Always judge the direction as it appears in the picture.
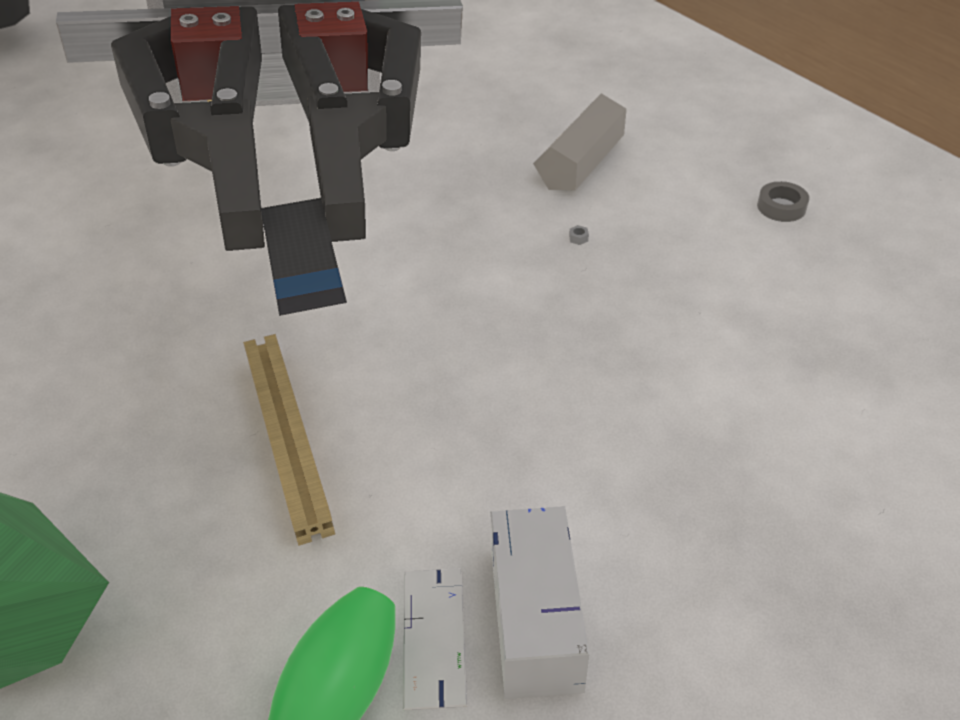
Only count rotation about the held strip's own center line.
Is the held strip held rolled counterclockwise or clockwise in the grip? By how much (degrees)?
5 degrees counterclockwise
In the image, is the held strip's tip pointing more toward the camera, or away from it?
toward
